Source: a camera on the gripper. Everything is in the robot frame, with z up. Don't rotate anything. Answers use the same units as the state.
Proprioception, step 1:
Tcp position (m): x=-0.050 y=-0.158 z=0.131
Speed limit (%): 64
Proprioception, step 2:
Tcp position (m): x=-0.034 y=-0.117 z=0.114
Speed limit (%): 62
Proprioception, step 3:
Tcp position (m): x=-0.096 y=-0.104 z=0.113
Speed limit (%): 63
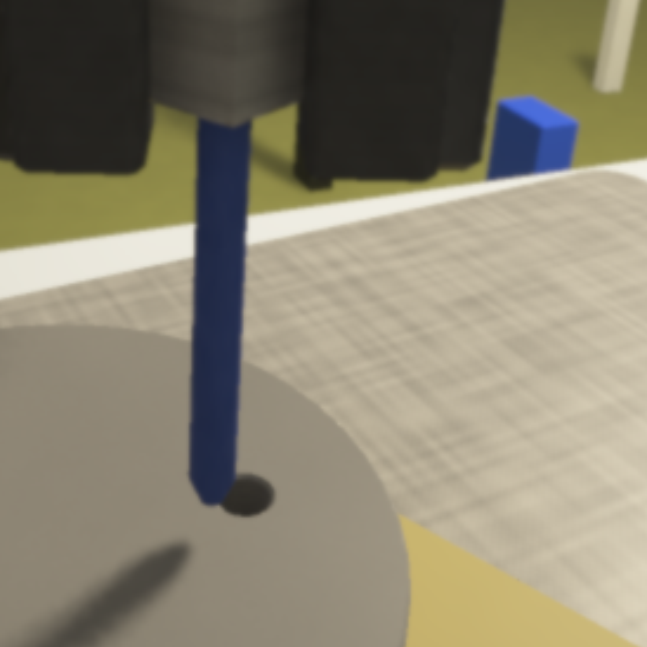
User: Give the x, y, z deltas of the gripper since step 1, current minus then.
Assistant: x=-0.046 y=0.054 z=-0.018
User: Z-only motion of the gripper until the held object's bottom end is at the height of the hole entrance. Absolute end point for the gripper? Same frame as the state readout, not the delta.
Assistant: x=-0.096 y=-0.104 z=0.109
